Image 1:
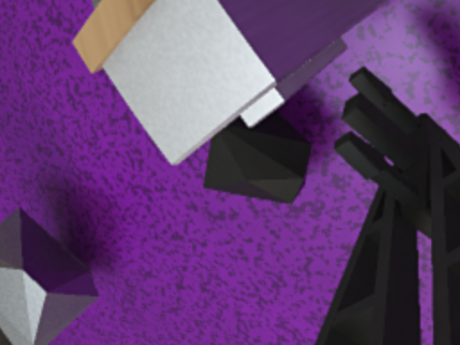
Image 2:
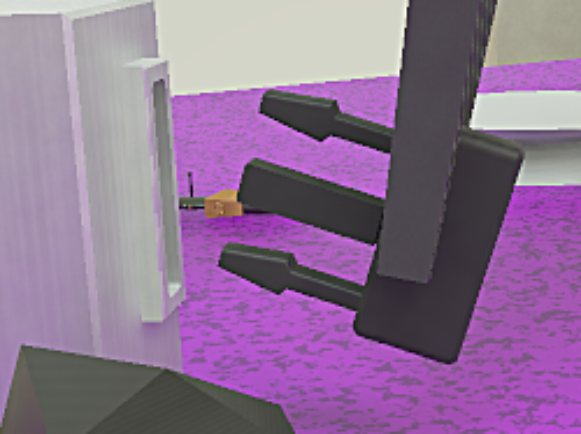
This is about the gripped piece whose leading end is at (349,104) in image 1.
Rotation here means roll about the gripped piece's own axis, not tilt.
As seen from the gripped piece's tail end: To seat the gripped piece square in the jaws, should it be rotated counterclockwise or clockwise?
clockwise
